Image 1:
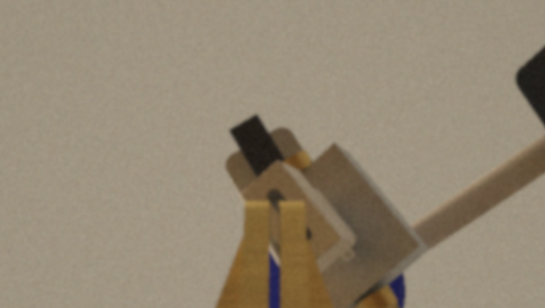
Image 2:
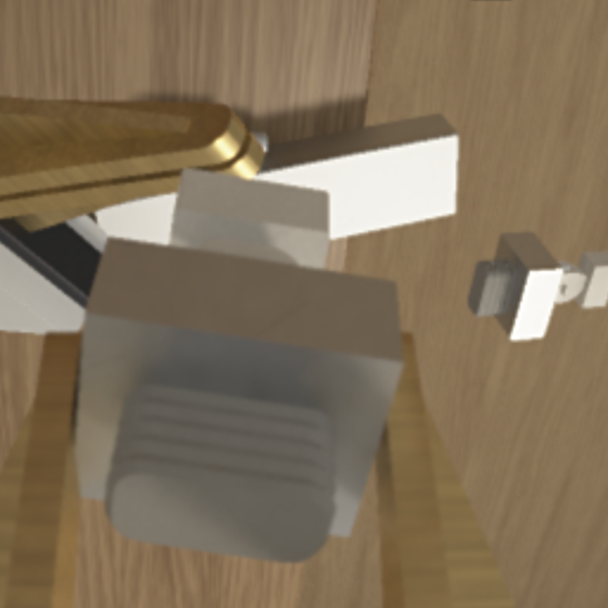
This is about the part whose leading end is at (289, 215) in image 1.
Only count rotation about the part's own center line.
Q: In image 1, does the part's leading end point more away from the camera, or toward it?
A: toward
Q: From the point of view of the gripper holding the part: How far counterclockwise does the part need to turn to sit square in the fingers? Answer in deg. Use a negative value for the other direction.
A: +8
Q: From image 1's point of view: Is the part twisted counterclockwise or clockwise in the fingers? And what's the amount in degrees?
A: counterclockwise, 8 degrees
